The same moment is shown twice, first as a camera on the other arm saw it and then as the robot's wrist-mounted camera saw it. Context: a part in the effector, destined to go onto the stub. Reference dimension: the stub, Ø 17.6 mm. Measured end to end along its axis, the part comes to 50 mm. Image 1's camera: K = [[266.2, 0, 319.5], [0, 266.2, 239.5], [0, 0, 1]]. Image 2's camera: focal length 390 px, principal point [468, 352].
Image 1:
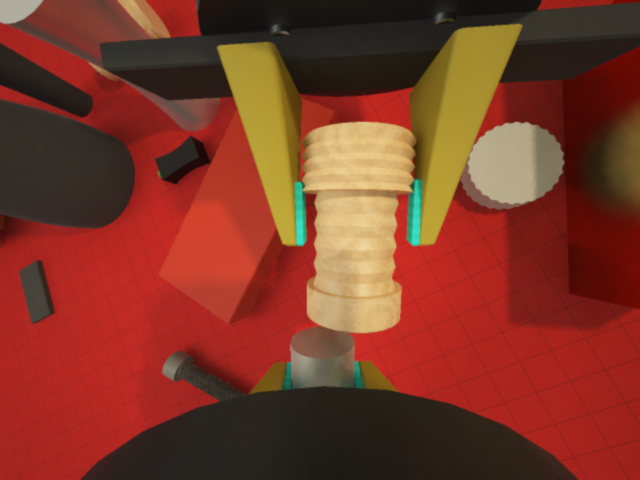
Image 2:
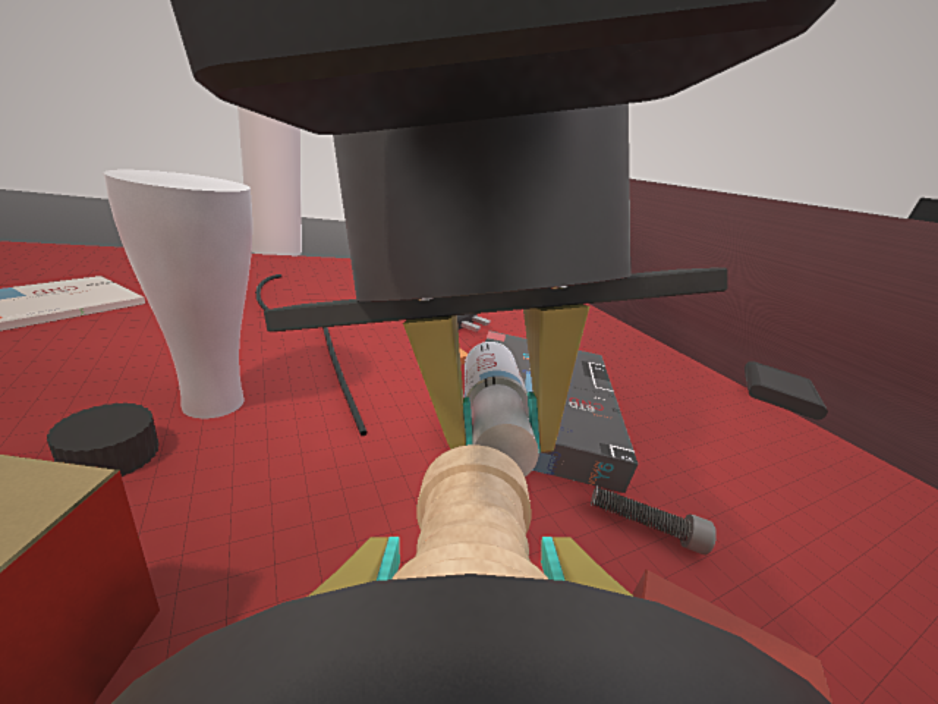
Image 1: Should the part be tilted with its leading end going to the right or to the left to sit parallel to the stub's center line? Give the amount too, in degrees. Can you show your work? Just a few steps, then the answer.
Leading end at [352, 312]
50 mm back along its center line: [357, 140]
If it were straight, that would be at [352, 139]
The difference has a component of 5.7 px to the right
At about 3.62 px/mm, that's 5.7 / 3.62 = 1.6 mm
Its back end leans asin(1.6 / 50) = 2° that way, so its leading end points to the left
So: Right, 2°
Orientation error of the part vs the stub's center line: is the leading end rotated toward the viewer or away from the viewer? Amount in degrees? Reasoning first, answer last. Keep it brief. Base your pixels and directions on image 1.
If it were straight, the part would be seen about 67° from end-on
It's seen about 68° from end-on
Its back end leans 68 - 67 = 1° away from the viewer, so its leading end points toward the viewer
So: Toward, 1°
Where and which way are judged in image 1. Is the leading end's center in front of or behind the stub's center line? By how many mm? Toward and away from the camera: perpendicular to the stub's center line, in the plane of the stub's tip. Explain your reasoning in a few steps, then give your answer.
Image 1: leading end at [352, 312], stub at [322, 340]
Image 2: leading end at [474, 491], stub at [505, 454]
Let g be the gap along the axis, d the offset away from image 1's camera, and s the offset to the right in image 1
s ≈ 8.7 mm
In image 1 it looks 7.8 mm out along the axis: 0.88 g + 0.47 d - 0.03 s = 7.8
In image 2 it looks 8.1 mm out along the axis: 0.5 g + 0.86 d - 0.13 s = 8.1
Solving: g = 5.0 mm, d = 7.8 mm
So: Behind, 7.8 mm
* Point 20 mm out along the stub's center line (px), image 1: [321, 269]
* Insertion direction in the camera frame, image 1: [0.02, 0.99, 0.13]
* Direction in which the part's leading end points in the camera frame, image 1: [-0.01, 0.99, 0.12]
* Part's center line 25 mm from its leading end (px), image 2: [472, 568]
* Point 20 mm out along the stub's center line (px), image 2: [514, 500]
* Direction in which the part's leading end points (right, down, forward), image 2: [0.03, -0.27, 0.96]
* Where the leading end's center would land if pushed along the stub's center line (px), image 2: [474, 480]
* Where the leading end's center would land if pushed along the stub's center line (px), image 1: [352, 327]
